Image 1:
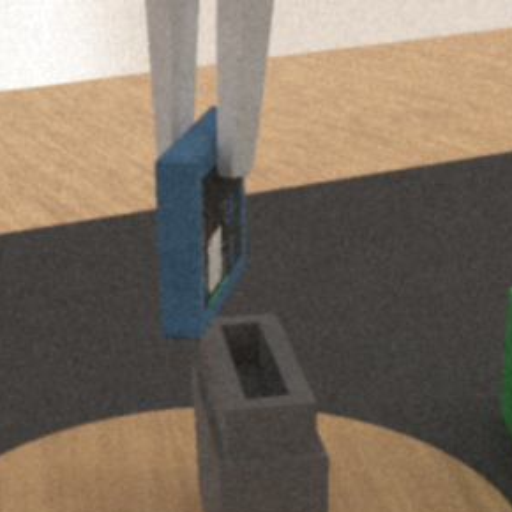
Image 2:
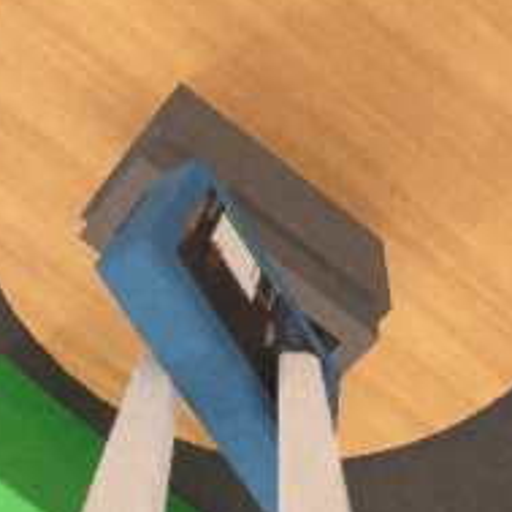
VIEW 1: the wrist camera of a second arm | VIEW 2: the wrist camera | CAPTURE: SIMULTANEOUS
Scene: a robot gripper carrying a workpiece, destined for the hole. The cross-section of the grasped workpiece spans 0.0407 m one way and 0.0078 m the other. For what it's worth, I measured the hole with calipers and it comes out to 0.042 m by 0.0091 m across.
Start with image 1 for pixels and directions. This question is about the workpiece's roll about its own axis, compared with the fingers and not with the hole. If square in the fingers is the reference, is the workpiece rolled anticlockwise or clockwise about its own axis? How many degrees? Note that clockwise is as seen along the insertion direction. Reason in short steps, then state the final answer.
Across its leading end, its midline runs from [193, 302] to [220, 304]
Square in the fingers, that would run from [197, 299] to [216, 306]
So it's rolled about 31° anticlockwise
Answer: Anticlockwise, 31°

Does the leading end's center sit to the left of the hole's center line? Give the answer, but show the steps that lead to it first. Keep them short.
Leading end at [206, 303], hole at [252, 357]
Gap along the axis ≈ 13.7 mm
Pushed straight in, it lands at [209, 362]
Its miss has a component of 43.1 px to the left
Scale that way ≈ 4.61 px/mm
Offset = 43.1 / 4.61 = 9.3 mm
Answer: Yes

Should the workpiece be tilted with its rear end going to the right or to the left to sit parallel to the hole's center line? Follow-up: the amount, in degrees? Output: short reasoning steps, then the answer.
Leading end at [206, 303]
30 mm back along its center line: [203, 162]
If it were straight, that would be at [199, 161]
The difference has a component of 3.1 px to the right
At about 5.02 px/mm, that's 3.1 / 5.02 = 0.6 mm
Its rear end leans asin(0.6 / 30) = 1° that way, so its leading end points to the left
Answer: Left, 1°

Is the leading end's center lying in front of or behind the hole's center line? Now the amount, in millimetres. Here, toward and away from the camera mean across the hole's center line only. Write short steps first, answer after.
Image 1: leading end at [206, 303], hole at [252, 357]
Image 2: leading end at [252, 277], hole at [229, 288]
Let g be the gap along the axis, d the offset away from image 1's camera, and s the offset to the right in image 1
s ≈ -9.3 mm
In image 1 it looks 11.7 mm out along the axis: 0.92 g + 0.39 d + 0.01 s = 11.7
In image 2 it looks 3.0 mm across the axis (right is positive): 0.86 d - 0.51 s = 3.0
Solving: g = 13.7 mm, d = -2.0 mm
Answer: In front, 2.0 mm

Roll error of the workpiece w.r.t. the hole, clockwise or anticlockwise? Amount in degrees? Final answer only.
Clockwise, 21°

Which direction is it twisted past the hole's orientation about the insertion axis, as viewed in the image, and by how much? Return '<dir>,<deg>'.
clockwise,21
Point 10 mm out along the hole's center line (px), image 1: [251, 314]
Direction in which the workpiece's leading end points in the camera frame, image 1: [0.03, 0.87, 0.49]
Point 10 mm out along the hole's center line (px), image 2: [222, 314]
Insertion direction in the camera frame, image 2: [0.05, -0.36, 0.93]
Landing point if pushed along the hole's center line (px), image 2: [259, 244]

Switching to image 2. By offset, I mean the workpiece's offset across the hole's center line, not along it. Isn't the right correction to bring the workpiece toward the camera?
No

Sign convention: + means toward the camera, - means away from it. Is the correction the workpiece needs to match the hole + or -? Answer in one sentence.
The correction is -.

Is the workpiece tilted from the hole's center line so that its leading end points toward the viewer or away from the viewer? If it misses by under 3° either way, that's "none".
none
